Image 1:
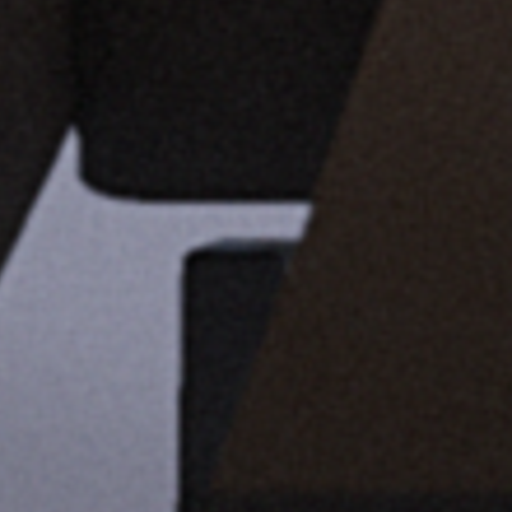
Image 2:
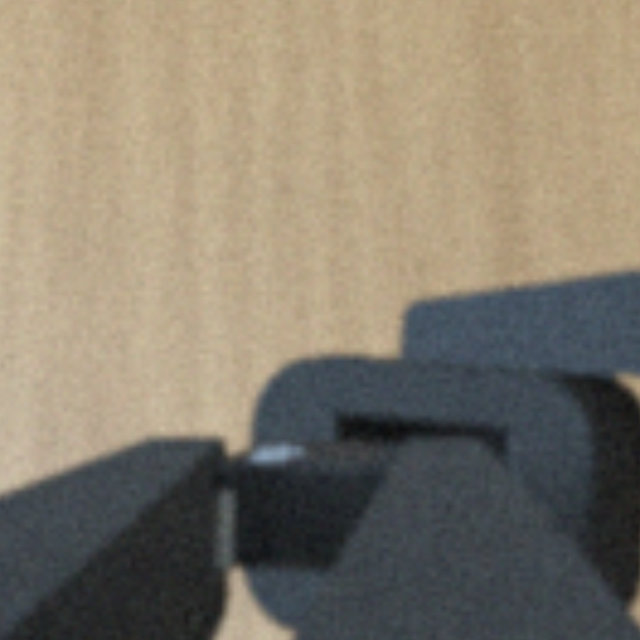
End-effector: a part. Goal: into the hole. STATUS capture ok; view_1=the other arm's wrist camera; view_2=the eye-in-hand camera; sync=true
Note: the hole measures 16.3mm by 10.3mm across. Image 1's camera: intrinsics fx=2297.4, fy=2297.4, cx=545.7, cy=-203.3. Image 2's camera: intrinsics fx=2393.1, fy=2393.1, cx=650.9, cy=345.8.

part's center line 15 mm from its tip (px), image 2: (327, 502)
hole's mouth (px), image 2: (420, 479)

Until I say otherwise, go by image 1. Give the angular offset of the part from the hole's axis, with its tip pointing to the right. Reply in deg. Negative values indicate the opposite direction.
2

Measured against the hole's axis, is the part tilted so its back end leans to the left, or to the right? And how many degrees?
2° left
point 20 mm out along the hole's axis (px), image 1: (240, 371)

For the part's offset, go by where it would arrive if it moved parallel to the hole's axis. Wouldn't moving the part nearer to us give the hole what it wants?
Yes

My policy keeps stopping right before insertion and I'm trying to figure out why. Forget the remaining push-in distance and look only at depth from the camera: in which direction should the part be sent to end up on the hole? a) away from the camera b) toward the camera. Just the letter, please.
b
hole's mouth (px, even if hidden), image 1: (234, 136)
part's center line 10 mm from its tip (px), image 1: (246, 367)
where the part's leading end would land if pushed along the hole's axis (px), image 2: (391, 483)
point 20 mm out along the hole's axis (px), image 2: (331, 491)
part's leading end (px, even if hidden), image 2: (348, 489)
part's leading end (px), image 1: (248, 243)
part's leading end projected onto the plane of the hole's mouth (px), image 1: (245, 125)
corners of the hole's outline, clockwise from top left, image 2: (340, 416), (508, 429), (501, 544), (333, 528)

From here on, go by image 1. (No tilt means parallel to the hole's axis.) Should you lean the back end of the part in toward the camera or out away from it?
away

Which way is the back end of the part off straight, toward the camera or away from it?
Toward the camera, by 17°.
